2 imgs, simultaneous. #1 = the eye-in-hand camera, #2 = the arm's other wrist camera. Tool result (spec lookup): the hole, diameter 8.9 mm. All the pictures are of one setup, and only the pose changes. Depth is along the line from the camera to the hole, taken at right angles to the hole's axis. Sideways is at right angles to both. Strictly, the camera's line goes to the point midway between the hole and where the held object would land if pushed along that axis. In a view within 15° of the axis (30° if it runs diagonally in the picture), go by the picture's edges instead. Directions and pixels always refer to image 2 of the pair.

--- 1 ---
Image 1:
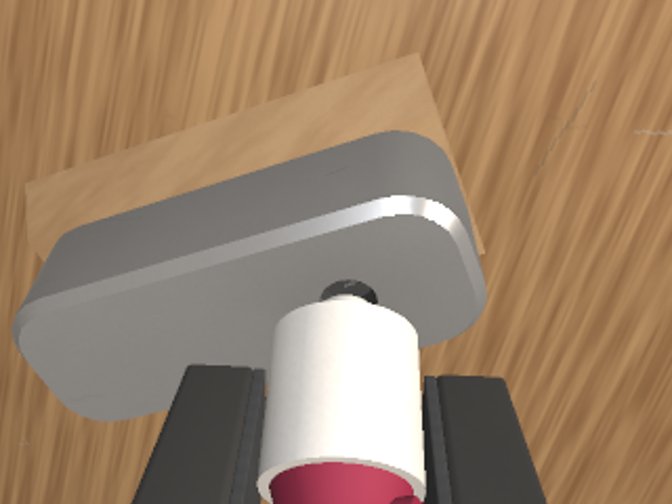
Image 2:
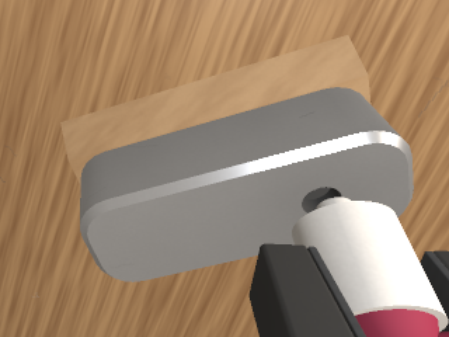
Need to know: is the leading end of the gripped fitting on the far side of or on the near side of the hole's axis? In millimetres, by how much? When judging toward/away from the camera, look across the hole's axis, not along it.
near side, 3.3 mm

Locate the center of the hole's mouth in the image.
x=321, y=201

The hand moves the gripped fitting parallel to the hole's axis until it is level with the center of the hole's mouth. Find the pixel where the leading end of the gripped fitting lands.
x=323, y=189

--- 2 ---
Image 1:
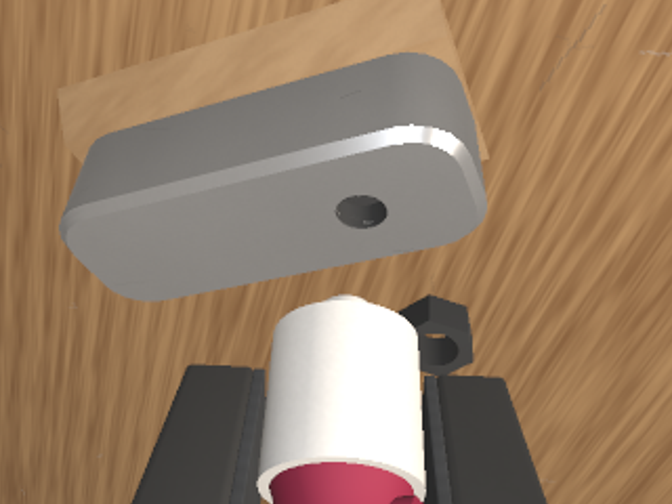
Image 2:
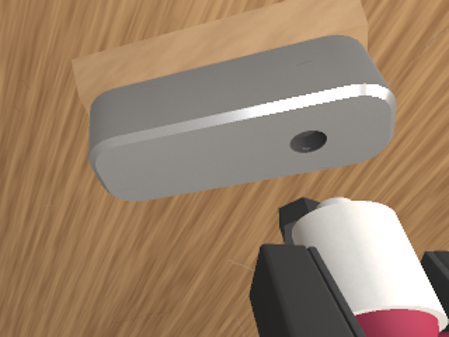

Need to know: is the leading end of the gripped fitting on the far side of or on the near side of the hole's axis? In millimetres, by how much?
near side, 4.3 mm

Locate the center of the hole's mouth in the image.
x=308, y=142

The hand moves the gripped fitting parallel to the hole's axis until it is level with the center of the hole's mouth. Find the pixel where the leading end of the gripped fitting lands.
x=304, y=132
